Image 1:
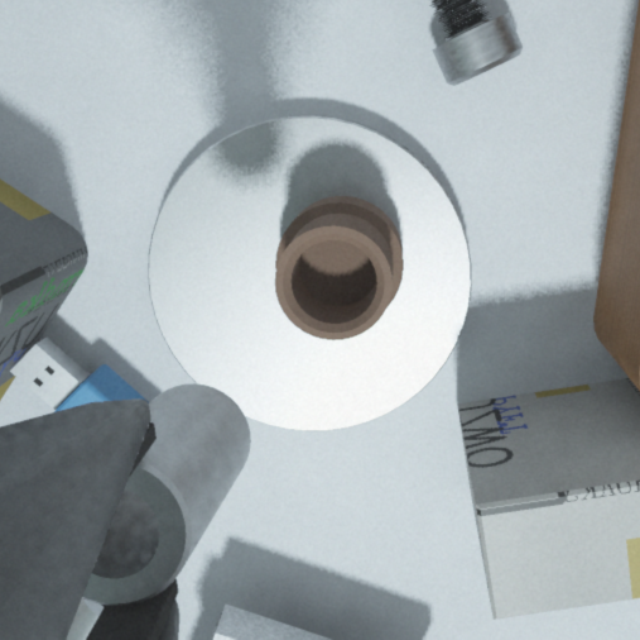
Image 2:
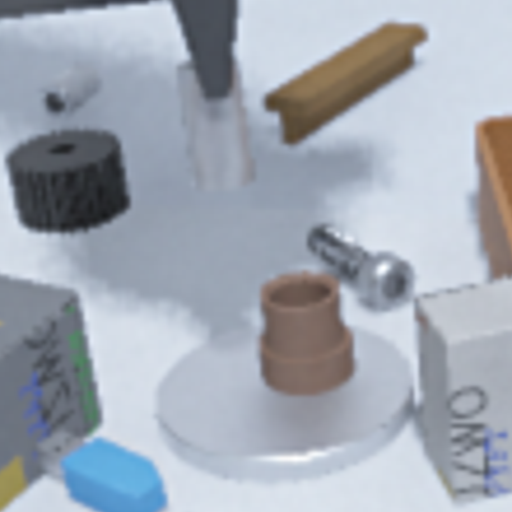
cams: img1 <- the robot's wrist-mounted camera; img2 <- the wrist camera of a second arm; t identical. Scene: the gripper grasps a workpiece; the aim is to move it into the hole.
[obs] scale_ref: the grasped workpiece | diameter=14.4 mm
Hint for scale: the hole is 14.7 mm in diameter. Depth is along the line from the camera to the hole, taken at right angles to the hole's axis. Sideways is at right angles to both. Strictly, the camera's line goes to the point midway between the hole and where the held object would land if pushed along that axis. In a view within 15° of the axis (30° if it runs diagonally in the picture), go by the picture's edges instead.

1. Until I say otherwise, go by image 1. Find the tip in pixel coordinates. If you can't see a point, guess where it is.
[194, 439]

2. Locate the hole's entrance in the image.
[333, 284]

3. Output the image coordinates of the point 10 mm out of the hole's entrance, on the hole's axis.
[328, 299]

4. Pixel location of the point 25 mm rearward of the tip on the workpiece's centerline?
[121, 523]

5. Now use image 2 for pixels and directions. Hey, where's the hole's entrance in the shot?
[299, 290]

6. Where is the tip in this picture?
[223, 181]

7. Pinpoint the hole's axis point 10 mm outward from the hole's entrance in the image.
[295, 253]

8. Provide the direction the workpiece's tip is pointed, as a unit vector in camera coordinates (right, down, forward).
[0.11, 0.93, 0.35]

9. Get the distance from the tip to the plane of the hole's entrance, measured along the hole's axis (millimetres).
36.0 mm

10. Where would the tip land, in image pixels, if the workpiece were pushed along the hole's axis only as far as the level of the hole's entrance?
[241, 319]

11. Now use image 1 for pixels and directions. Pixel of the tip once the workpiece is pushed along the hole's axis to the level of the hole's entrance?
[248, 347]

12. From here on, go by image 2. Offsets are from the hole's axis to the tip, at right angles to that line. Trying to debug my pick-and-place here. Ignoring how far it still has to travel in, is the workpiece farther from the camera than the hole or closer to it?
Closer

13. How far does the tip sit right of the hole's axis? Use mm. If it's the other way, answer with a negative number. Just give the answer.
-14.7

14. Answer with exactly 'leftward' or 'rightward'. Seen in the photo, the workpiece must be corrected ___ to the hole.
rightward

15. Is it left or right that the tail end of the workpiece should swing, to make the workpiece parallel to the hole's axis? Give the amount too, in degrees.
right, 1 deg

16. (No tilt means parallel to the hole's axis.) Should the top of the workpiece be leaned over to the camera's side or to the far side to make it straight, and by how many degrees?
To the camera's side, 7 degrees.

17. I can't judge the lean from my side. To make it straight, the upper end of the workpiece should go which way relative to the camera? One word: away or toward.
toward
